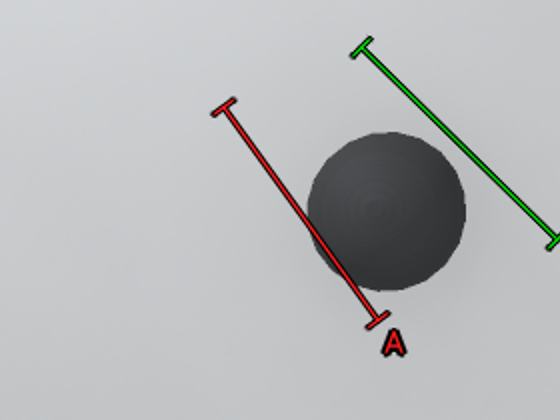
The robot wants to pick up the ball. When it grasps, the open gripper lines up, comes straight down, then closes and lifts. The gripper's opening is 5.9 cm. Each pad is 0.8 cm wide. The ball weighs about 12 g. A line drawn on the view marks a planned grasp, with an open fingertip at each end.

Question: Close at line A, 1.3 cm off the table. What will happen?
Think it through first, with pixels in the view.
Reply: Open fingertips: (223, 107) and (377, 320)
Way in: clear.
The fingers overlap it by 1.6 cm from their tips.
They only catch its edge, so the first finger pushes it aside.
Answer: A finger catches its edge, and pushes it aside.
